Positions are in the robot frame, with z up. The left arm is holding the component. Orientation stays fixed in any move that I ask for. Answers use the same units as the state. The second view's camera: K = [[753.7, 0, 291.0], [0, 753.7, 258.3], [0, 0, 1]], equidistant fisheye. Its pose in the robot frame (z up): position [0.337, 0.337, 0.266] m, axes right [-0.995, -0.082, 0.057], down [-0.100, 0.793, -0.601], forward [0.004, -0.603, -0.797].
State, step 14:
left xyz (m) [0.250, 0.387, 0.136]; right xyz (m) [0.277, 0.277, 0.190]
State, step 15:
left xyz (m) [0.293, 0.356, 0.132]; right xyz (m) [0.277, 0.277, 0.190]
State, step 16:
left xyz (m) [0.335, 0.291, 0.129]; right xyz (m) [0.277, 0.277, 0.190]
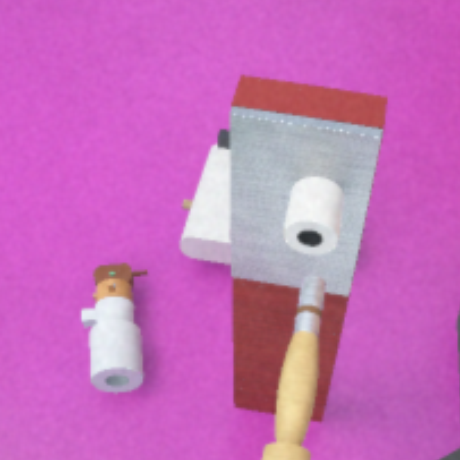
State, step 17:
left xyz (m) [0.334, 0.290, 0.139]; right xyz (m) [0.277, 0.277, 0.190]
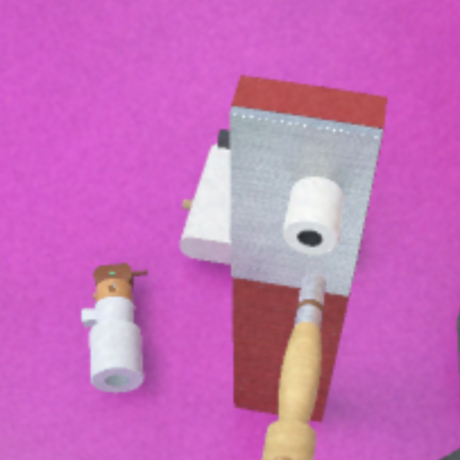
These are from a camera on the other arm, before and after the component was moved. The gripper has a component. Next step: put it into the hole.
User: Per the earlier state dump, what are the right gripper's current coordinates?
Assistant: [0.277, 0.277, 0.190]

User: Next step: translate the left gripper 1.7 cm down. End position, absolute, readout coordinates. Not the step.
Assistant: [0.334, 0.290, 0.122]
